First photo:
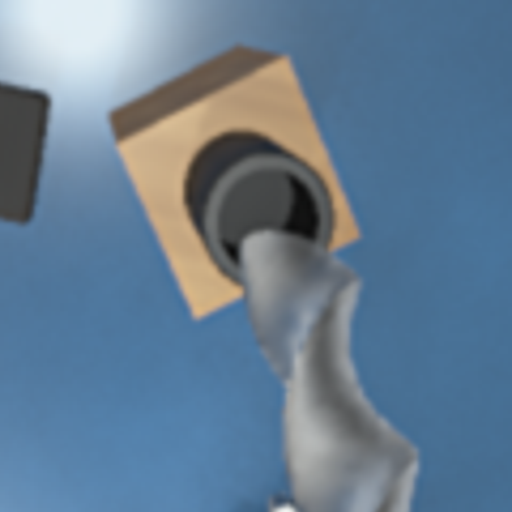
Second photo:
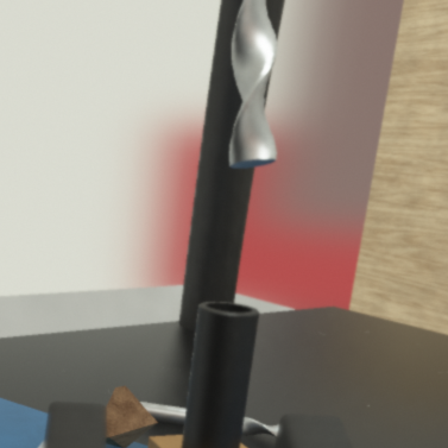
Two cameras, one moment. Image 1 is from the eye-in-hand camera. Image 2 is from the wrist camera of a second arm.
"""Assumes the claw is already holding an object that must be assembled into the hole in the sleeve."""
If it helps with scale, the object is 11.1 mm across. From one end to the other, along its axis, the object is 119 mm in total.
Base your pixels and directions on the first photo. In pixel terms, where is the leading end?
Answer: (293, 260)

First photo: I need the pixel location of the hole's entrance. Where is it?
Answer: (268, 222)

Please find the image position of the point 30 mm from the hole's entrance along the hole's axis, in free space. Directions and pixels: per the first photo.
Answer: (296, 254)

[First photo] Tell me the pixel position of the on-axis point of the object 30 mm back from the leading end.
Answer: (345, 442)

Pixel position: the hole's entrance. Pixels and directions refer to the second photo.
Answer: (229, 307)

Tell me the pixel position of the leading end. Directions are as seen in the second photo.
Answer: (252, 163)

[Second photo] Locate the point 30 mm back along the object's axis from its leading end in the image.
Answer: (254, 49)

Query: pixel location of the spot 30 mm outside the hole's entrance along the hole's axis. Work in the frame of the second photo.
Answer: (244, 189)

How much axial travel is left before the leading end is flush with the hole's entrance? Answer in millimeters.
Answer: 36 mm

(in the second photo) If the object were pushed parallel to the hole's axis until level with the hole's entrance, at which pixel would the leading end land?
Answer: (233, 308)

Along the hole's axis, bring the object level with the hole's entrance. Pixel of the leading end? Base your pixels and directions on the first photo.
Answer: (259, 221)

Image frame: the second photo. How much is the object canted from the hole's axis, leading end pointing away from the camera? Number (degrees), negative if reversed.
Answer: -22

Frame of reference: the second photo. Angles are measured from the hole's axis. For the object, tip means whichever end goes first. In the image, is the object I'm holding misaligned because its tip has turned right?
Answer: Yes

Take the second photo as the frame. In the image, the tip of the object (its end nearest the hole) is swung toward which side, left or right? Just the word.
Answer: right

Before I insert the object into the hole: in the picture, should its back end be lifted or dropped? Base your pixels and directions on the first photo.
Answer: Lifted
